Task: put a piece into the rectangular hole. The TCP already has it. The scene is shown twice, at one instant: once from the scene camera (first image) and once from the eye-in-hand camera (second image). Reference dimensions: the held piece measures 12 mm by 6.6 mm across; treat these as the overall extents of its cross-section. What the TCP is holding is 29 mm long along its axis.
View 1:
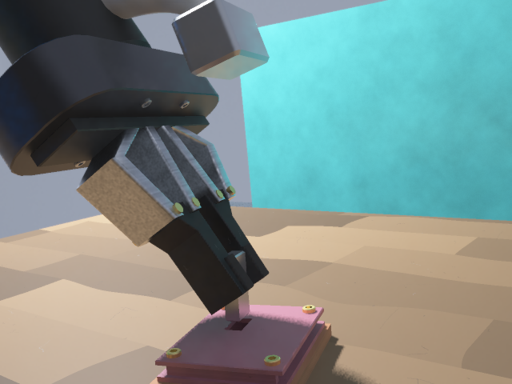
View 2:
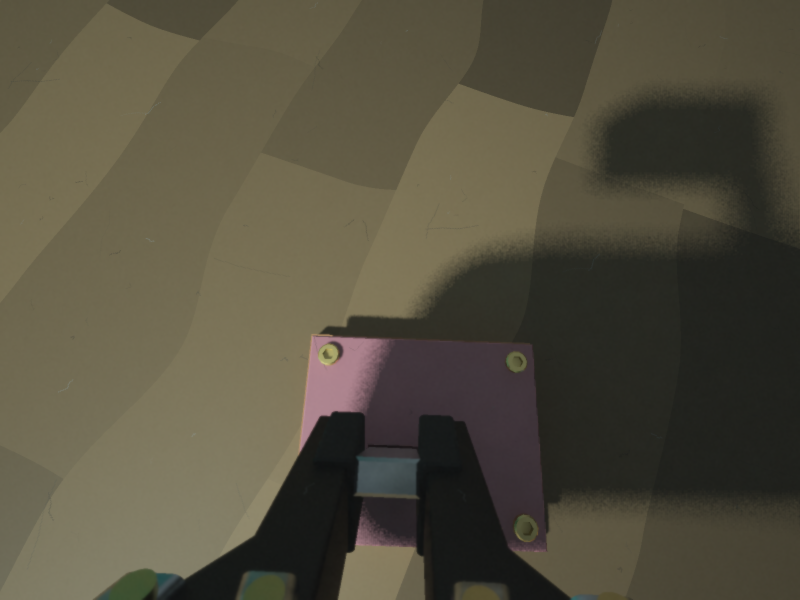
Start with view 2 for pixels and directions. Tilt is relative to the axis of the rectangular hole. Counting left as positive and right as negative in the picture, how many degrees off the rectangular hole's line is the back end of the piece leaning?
2°
